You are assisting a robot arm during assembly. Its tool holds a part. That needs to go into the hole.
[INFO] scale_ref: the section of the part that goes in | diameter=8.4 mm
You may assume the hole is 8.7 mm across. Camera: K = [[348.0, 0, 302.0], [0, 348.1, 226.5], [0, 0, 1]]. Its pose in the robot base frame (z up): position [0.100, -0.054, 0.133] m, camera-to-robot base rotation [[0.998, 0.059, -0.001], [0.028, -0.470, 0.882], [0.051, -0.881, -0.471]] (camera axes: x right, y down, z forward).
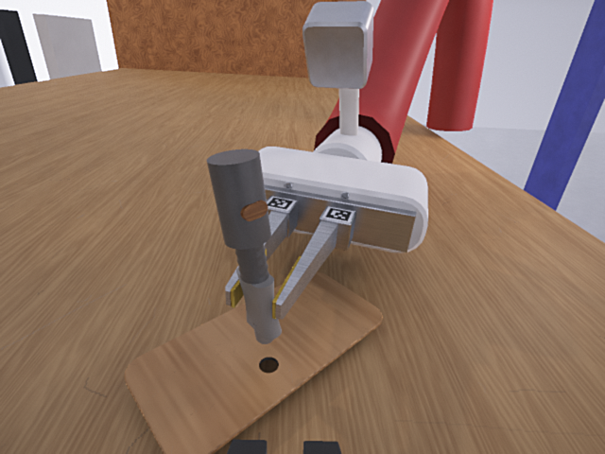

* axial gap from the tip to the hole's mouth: 13.7 mm

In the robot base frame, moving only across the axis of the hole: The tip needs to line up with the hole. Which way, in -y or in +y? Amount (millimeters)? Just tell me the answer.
2.0 mm -y
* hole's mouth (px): (268, 364)
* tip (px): (266, 338)

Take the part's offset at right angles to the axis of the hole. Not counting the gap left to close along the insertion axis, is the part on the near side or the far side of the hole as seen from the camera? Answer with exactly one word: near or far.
far

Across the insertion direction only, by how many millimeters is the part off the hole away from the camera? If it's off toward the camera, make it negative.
+2.1 mm

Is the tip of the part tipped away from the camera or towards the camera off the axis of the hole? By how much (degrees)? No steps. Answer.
1° towards
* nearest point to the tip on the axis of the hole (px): (269, 342)

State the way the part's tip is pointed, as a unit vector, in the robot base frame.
[0.13, 0.00, -0.99]

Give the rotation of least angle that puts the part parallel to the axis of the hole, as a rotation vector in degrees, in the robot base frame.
[0, 8, 0]

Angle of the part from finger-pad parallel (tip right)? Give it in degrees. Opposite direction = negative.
+8

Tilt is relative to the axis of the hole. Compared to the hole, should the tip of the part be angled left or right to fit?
Left.
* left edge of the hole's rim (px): (258, 365)
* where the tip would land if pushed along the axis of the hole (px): (265, 360)

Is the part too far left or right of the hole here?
left

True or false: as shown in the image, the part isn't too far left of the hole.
False
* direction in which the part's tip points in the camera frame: [0.08, 0.88, 0.46]
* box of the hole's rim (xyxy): [258, 356, 278, 373]
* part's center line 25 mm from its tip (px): (257, 291)
